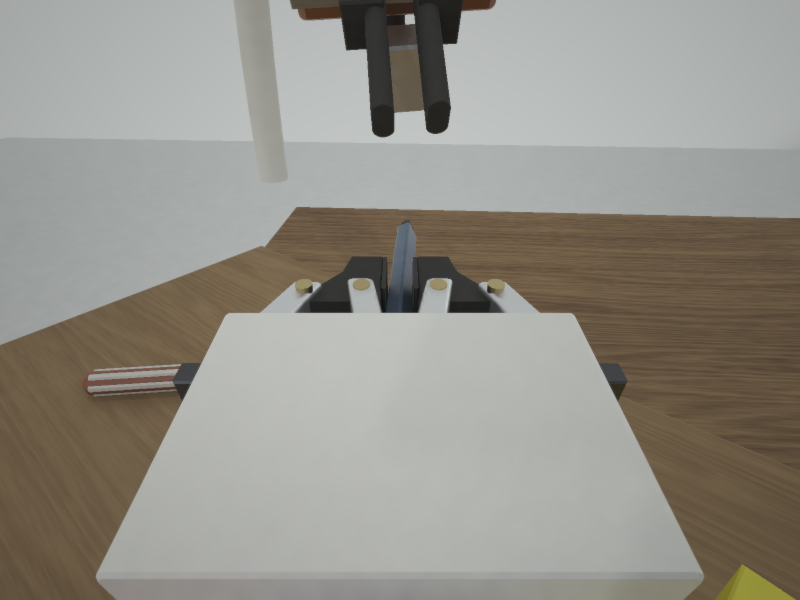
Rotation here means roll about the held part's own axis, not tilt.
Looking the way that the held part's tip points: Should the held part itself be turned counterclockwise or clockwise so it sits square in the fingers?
clockwise

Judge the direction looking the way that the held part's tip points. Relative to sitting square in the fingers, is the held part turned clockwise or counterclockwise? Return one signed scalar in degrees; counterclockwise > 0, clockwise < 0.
+25
